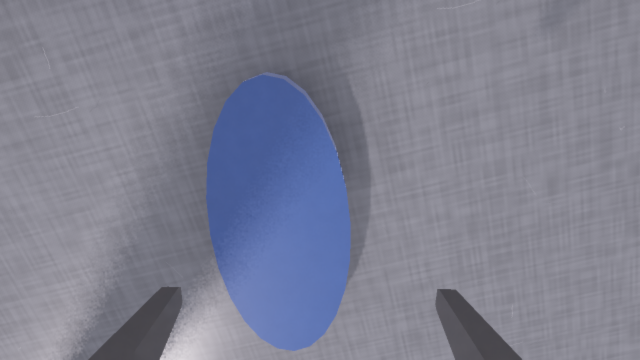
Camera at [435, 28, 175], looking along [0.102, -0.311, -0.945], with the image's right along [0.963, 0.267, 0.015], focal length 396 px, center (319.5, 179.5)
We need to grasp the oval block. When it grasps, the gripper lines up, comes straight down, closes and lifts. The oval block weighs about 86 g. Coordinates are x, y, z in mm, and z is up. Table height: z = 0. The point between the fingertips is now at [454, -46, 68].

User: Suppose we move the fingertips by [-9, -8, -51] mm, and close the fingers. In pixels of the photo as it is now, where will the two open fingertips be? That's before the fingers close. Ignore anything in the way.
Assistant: [195, 236] and [377, 238]

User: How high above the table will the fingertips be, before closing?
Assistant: 17 mm

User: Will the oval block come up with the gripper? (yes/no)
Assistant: no
